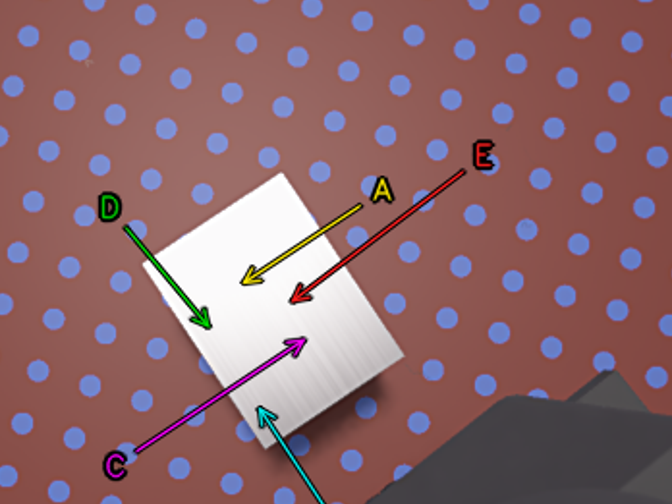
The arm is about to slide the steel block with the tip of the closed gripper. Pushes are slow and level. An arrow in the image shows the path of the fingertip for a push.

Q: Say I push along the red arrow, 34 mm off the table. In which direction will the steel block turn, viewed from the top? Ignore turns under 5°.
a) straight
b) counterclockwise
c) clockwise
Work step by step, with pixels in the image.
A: The push goes from (463, 171) to (292, 300).
In the image, it goes mostly left.
The center of mass is at (273, 316).
The push's line passes through the center of mass.
Pushing left, through the center of mass, slides it with almost no turn.
Answer: a
